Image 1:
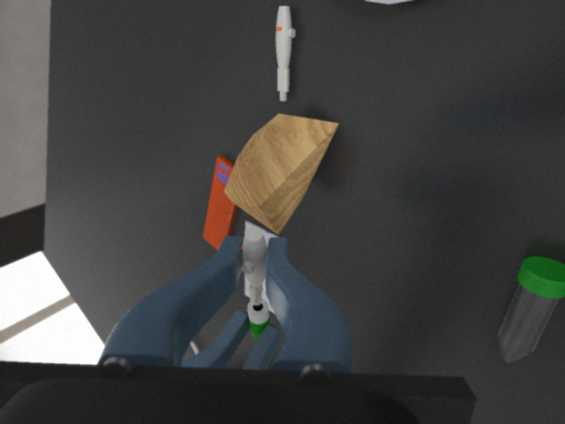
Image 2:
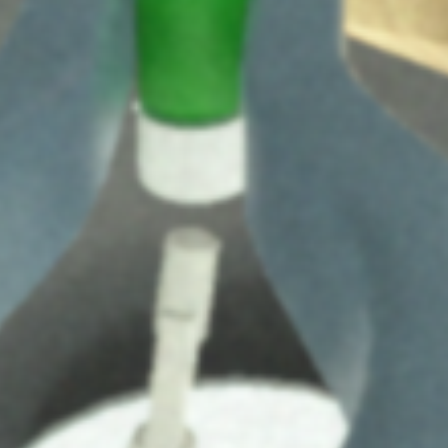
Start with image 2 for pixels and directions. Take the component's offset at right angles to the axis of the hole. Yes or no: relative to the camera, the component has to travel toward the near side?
No
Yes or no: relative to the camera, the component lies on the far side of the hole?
No
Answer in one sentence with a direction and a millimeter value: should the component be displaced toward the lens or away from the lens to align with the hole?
It should be displaced 1.0 mm away from the lens.
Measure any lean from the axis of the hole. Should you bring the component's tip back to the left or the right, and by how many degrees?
The left, 9°
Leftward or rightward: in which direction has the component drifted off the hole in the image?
Leftward
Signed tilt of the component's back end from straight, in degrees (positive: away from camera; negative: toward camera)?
-7°
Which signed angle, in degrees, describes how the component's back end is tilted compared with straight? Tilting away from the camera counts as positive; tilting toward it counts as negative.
-7°
